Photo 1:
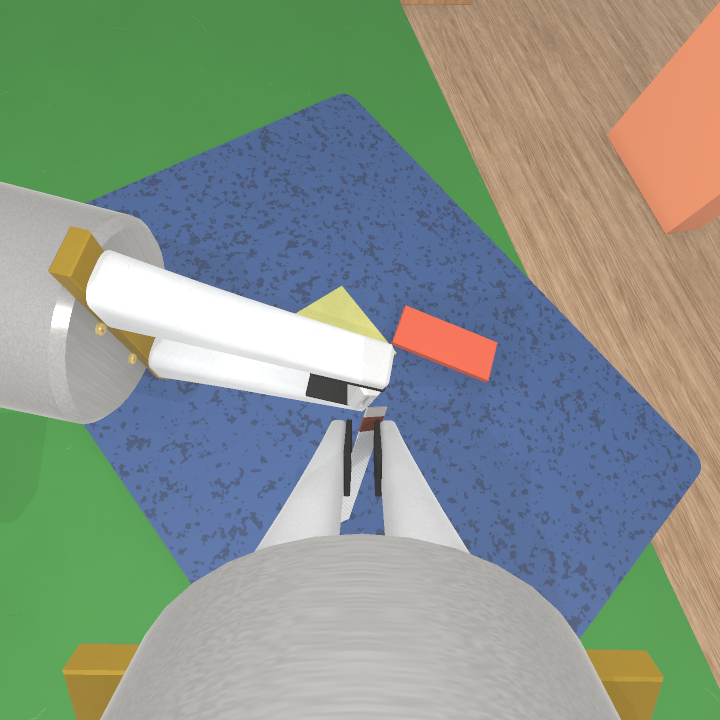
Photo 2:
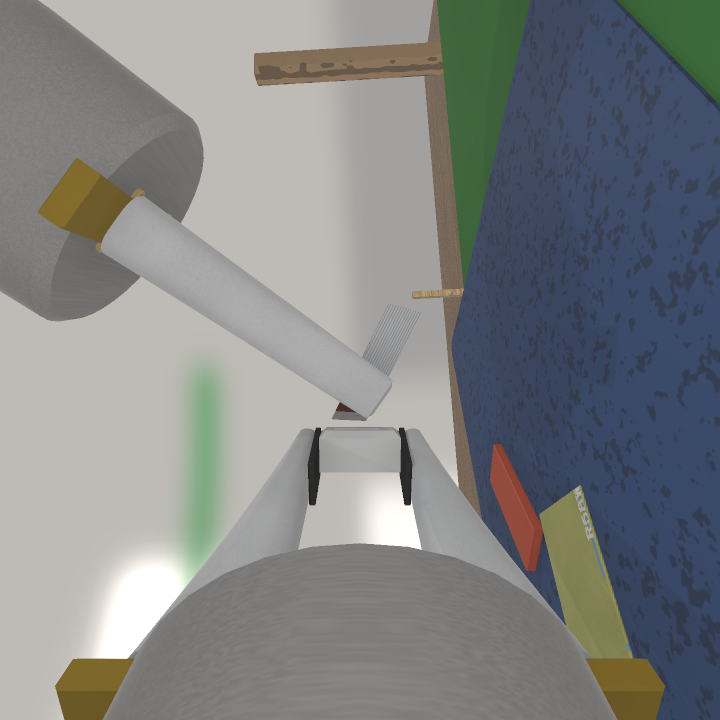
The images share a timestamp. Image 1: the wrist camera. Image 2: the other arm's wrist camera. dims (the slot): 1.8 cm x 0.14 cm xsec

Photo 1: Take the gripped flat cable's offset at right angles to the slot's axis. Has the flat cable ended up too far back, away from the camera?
No
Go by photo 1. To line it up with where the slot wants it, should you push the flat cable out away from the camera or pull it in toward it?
Push out
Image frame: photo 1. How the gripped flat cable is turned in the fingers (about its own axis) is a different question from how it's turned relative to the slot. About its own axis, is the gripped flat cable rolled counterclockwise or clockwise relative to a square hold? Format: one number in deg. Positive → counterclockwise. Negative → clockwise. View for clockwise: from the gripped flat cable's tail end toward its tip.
30
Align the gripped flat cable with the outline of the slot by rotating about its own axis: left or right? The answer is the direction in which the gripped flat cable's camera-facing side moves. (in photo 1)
right
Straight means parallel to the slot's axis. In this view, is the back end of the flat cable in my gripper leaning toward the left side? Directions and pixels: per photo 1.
Yes
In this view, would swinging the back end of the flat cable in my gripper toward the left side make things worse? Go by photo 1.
Yes
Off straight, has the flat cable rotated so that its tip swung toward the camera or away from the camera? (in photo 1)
Toward the camera
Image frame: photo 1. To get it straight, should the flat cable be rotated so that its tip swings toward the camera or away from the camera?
Away from the camera
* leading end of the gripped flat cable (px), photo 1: (377, 407)
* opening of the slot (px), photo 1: (364, 401)
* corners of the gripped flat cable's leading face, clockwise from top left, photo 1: (366, 406), (385, 406), (387, 407), (368, 407)
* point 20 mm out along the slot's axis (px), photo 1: (364, 452)
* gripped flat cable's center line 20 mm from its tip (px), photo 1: (361, 453)
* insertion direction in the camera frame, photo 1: [0.01, -0.95, 0.31]
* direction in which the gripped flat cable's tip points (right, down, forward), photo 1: [0.31, -0.95, -0.08]
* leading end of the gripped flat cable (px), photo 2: (349, 419)
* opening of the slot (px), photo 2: (356, 428)
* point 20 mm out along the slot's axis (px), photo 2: (356, 378)
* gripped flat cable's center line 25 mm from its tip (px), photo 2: (375, 367)
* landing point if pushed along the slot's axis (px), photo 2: (349, 425)
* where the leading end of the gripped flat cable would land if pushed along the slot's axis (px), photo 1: (377, 400)
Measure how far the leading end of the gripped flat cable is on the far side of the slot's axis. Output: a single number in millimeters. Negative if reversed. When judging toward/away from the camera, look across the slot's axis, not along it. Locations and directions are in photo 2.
5
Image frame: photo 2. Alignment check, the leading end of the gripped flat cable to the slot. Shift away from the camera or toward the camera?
toward
